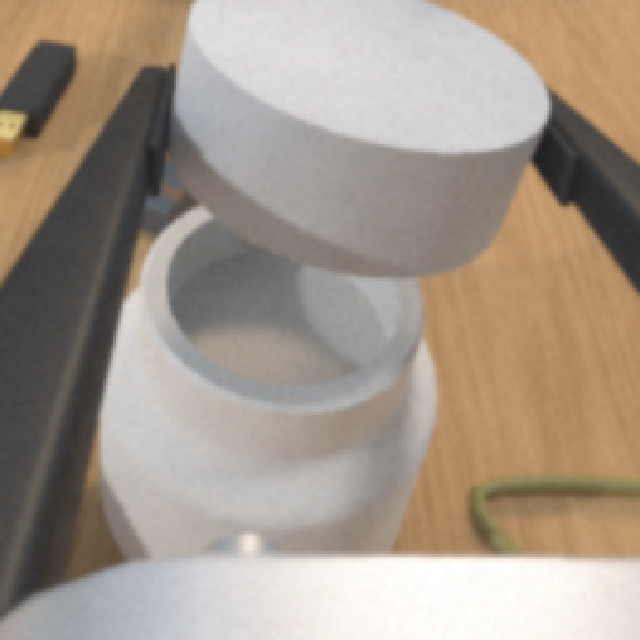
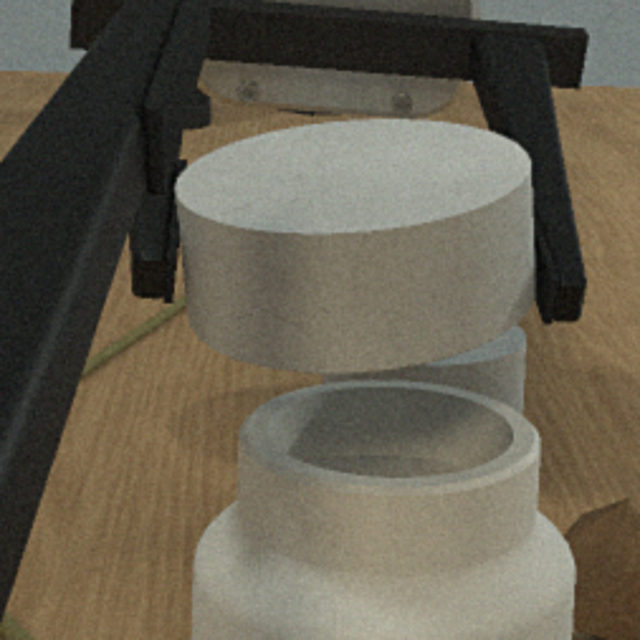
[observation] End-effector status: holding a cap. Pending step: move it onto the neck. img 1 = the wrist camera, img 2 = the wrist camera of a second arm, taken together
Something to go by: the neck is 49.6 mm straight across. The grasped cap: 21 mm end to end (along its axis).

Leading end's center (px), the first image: (335, 163)
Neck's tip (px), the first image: (284, 285)
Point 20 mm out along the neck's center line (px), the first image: (298, 199)
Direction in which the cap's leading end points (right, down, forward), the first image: [-0.21, 0.85, 0.48]
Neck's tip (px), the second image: (390, 428)
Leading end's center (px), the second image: (362, 296)
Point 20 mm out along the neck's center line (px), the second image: (394, 310)
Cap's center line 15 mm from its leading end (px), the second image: (356, 207)
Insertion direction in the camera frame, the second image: [-0.04, 0.99, 0.10]
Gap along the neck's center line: 24 mm
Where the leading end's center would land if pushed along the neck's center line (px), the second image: (357, 440)
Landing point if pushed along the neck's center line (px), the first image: (315, 265)

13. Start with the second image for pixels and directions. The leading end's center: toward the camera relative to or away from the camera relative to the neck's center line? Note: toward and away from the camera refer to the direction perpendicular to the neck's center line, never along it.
Toward

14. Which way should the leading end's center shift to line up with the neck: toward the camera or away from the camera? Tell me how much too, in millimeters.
6 mm away

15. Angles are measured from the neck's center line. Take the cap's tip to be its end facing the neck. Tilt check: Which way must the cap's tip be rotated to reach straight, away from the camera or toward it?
The tip must be rotated 7° toward the camera.

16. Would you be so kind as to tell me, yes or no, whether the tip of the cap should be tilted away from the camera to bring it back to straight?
No

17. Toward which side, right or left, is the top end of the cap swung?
left

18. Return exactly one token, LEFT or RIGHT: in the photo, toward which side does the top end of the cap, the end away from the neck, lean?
LEFT

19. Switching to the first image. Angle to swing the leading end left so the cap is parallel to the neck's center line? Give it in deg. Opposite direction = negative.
-5

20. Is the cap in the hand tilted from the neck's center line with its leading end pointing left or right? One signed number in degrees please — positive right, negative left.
-5
